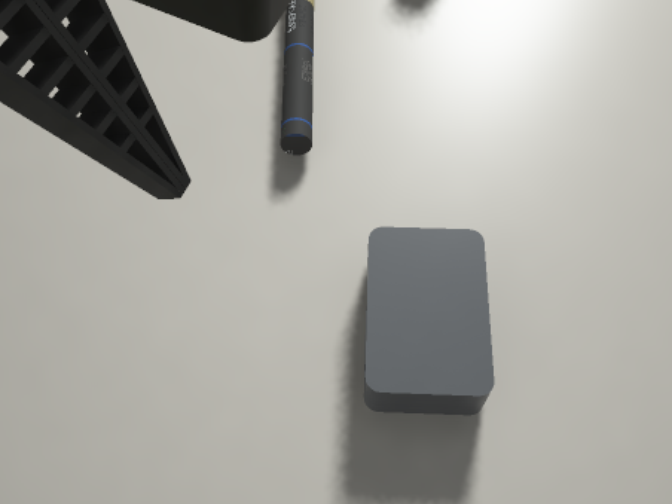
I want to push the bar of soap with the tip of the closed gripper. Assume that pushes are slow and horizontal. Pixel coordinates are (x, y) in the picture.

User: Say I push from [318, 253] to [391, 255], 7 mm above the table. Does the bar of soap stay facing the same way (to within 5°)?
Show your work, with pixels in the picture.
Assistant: In the picture, it goes mostly right.
The center of mass is at [424, 318]. Projected to the push's height, it's at [423, 323].
The push's line passes above the center of mass.
Pushing right, above the center of mass, turns it clockwise.
Answer: No.
